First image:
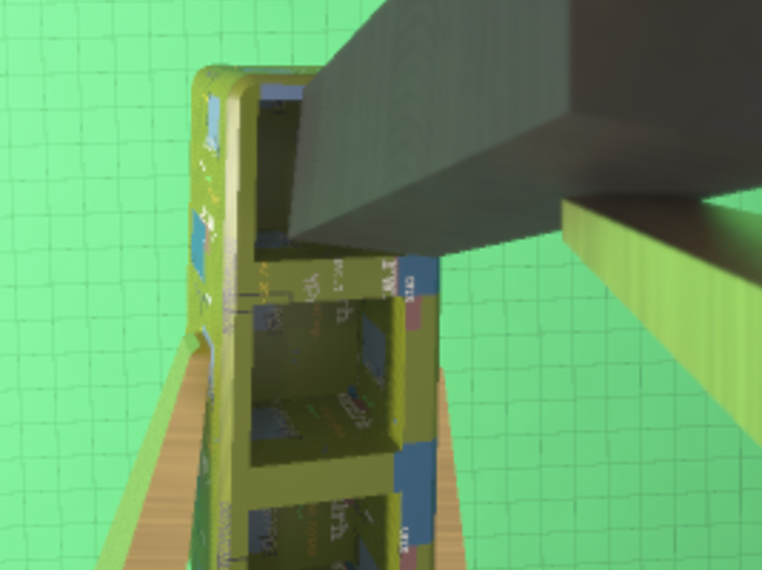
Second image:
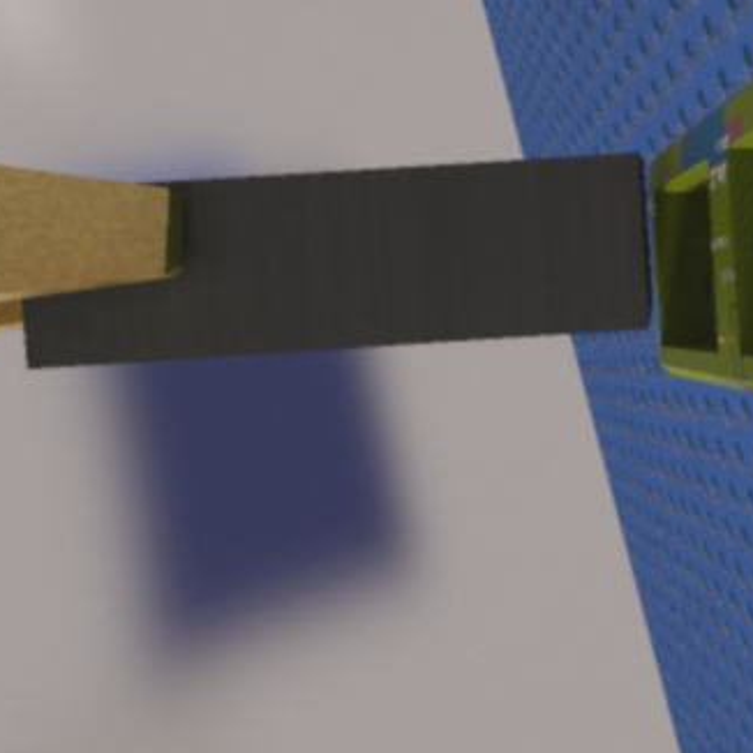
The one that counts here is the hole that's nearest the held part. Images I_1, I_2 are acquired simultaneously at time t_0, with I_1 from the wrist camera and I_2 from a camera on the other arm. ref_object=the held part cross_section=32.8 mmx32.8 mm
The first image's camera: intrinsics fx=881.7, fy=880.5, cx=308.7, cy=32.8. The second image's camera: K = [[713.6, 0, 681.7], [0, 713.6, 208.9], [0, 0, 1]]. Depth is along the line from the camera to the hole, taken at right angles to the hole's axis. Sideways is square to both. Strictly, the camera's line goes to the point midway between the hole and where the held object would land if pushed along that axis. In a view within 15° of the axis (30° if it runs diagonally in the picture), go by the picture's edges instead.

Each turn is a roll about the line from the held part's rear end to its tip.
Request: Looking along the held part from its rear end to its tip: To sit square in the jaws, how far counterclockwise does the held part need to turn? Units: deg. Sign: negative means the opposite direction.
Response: 10.3
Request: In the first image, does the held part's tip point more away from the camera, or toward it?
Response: away
